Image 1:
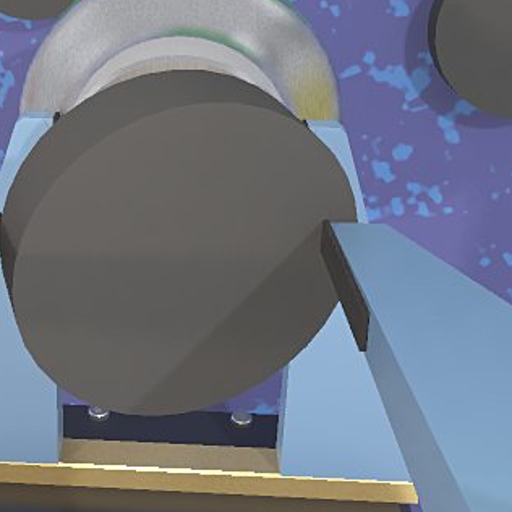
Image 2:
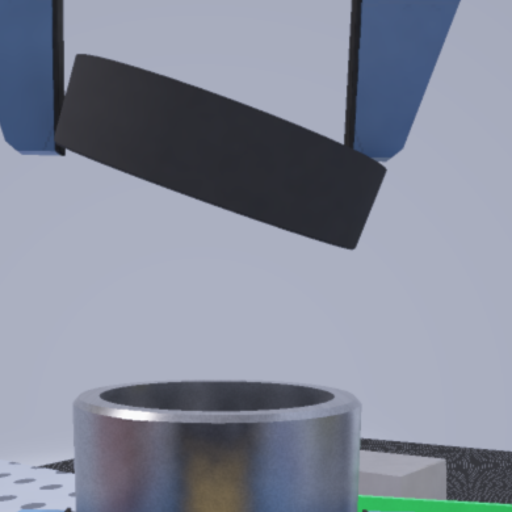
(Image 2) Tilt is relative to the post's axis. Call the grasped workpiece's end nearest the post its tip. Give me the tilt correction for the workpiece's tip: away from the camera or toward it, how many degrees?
Toward the camera, 9°
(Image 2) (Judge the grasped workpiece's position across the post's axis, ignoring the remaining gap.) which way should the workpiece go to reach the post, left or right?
right
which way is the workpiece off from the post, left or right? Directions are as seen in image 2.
left
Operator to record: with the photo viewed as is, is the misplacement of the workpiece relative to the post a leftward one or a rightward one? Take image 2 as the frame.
Leftward
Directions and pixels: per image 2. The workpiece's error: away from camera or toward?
Away from the camera.
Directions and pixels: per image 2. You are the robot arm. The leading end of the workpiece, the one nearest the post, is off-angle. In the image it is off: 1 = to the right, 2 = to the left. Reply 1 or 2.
2
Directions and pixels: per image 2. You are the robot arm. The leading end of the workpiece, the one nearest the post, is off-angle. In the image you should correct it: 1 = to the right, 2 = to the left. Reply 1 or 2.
1
